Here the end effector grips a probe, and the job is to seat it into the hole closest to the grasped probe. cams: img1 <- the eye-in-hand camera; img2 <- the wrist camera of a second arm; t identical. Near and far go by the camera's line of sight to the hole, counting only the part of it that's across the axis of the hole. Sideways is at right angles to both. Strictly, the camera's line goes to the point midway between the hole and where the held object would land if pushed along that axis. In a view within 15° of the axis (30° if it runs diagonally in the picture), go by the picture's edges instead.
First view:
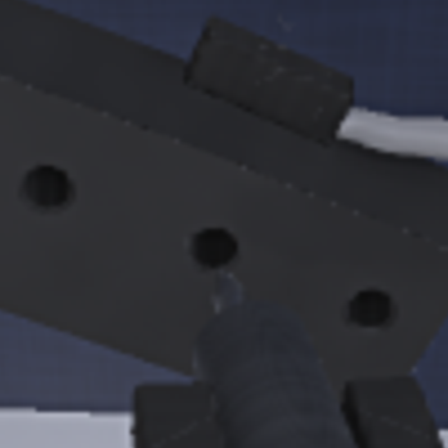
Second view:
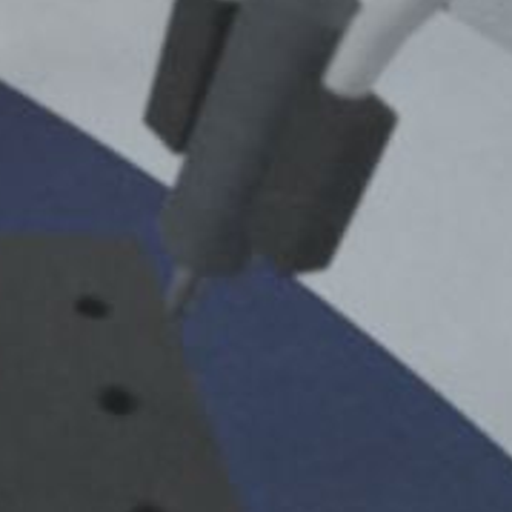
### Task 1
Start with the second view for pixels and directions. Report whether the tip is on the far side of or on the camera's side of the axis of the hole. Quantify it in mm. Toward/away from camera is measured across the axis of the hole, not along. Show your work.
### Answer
The second view: tip at [167, 325], hole at [119, 398]
The first view: tip at [219, 268], hole at [213, 250]
Let g be the gap along the axis, d the offset away from the second view's camera, and s the offset to the right in the second view
s ≈ 4.1 mm
In the second view it looks 11.0 mm out along the axis: 0.77 g + 0.64 d - 0.01 s = 11.0
In the first view it looks 2.0 mm out along the axis: 0.54 g - 0.6 d - 0.59 s = 2.0
Solving: g = 11.7 mm, d = 3.2 mm
=> Far side, 3.2 mm

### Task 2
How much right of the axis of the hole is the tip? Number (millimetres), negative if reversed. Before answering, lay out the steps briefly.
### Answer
Tip at [167, 325], hole at [119, 398]
Gap along the axis ≈ 11.7 mm
Pushed straight in, it lands at [150, 391]
Its miss has a component of 28.8 px right
Scale that way ≈ 7.09 px/mm
Offset = 28.8 / 7.09 = 4.1 mm
=> 4.1

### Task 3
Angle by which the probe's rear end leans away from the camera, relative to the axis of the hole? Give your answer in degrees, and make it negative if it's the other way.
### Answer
-9
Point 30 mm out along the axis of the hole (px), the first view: [214, 403]
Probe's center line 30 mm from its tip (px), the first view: [282, 436]
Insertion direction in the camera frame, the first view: [0.14, -0.67, 0.73]
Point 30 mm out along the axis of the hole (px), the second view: [160, 211]
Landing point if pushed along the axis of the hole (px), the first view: [218, 215]

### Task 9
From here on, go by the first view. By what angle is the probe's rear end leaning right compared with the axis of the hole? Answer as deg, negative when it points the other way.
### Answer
12

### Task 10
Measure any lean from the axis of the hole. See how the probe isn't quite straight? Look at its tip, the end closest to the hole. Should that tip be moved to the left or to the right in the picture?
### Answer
Right
